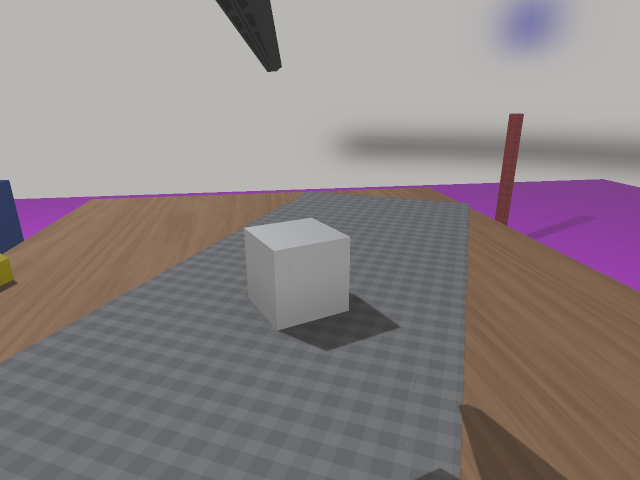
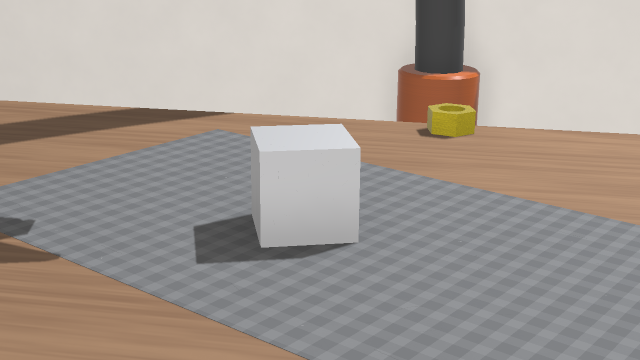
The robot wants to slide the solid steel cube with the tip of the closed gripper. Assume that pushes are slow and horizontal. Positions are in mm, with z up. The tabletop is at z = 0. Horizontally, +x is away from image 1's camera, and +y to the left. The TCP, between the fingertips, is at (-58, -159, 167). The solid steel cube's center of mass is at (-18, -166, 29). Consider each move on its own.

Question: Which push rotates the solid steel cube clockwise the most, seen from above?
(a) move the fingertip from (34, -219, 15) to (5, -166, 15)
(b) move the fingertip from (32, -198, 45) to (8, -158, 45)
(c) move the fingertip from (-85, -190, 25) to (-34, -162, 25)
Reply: (c)

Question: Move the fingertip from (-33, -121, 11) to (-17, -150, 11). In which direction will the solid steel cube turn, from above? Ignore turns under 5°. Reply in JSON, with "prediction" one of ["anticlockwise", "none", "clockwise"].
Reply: {"prediction": "clockwise"}

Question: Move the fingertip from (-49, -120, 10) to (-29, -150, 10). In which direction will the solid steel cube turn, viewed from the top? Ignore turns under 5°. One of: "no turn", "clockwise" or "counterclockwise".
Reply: no turn

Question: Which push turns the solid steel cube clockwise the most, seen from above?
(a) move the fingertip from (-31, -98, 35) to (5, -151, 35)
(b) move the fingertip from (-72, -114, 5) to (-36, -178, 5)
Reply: (a)

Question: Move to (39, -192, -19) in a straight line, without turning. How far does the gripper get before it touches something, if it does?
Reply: About 124 mm

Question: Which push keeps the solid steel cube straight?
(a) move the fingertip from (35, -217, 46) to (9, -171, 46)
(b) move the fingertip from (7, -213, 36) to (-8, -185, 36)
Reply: (b)
